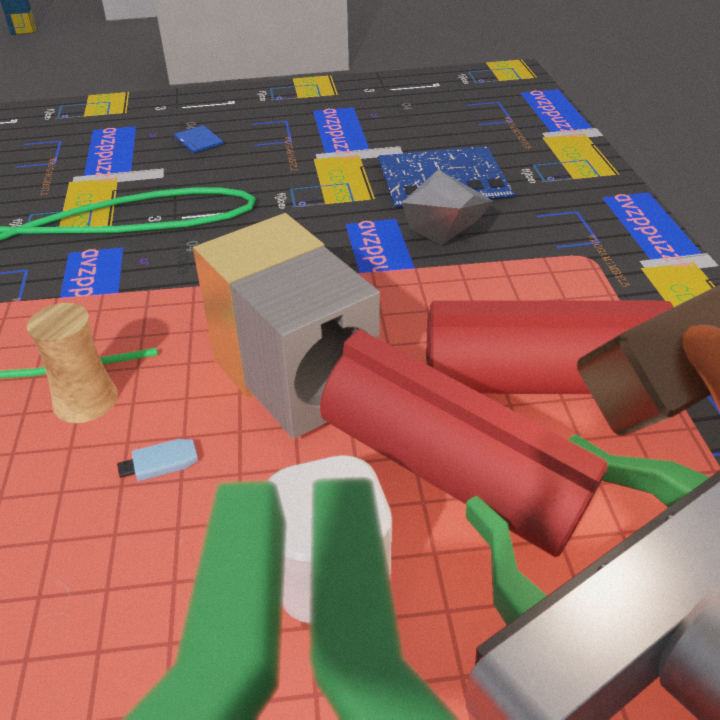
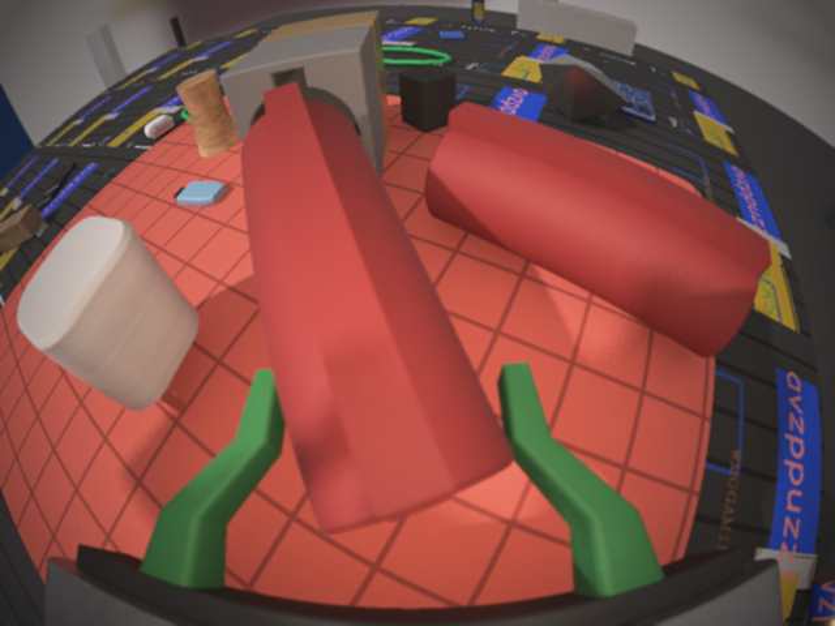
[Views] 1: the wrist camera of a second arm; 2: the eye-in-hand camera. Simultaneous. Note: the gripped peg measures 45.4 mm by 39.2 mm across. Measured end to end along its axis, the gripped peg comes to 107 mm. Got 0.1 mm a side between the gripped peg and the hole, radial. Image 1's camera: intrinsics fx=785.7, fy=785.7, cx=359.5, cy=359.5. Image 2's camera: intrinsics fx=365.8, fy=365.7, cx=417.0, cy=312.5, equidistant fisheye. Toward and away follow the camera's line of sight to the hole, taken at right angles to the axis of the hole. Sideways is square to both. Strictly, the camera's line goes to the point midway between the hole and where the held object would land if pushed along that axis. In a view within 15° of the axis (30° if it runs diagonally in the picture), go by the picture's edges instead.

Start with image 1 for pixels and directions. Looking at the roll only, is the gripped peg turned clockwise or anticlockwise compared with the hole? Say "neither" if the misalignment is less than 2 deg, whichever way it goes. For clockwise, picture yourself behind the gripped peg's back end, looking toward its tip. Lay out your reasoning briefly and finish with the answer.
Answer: Across its tip, its midline runs from (320, 405) to (370, 353)
Matched to the hole, that would run from (320, 405) to (370, 353)
So it's rolled about 0°
So: neither
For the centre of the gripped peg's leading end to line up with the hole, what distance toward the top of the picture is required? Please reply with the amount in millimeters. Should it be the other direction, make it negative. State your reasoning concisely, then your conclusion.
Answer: Tip at (346, 378), hole at (335, 368)
Gap along the axis ≈ 8.0 mm
Pushed straight in, it lands at (335, 368)
Its miss has a component of 0.1 px toward the bottom of the picture
Scale that way ≈ 2.37 px/mm
Offset = 0.1 / 2.37 = 0.0 mm
So: 0.0
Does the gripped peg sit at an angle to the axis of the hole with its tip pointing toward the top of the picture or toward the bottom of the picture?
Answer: Down
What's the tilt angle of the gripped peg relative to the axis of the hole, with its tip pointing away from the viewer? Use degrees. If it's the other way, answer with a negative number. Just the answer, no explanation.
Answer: -17
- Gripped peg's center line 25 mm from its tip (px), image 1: (396, 407)
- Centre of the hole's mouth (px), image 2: (304, 139)
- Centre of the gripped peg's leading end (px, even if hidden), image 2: (299, 151)
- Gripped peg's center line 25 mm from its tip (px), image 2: (312, 198)
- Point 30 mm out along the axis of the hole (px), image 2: (282, 190)
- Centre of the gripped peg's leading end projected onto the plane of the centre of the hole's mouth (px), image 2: (304, 139)
